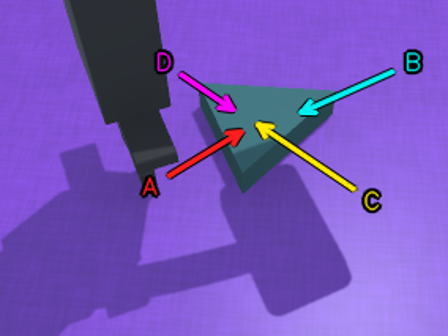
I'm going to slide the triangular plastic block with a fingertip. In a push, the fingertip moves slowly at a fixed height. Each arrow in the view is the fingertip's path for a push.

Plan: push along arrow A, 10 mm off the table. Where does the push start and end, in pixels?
From (169, 175) to (240, 132)

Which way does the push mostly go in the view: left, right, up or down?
right

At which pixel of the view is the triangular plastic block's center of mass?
(258, 125)

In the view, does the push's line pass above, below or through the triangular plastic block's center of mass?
Through it

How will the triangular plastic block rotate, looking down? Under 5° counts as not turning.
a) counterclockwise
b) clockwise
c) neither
c
